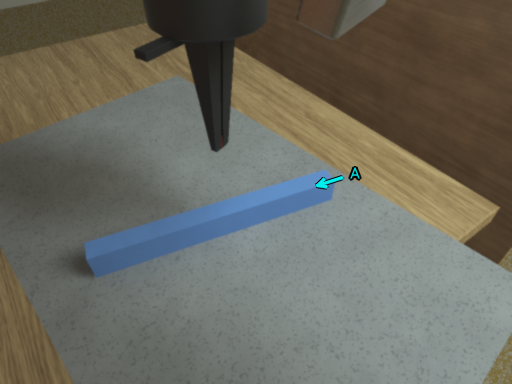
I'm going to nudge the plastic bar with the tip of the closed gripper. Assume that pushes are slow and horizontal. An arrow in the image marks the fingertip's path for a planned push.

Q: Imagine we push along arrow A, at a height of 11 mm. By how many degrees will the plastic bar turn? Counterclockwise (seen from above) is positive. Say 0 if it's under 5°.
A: 0
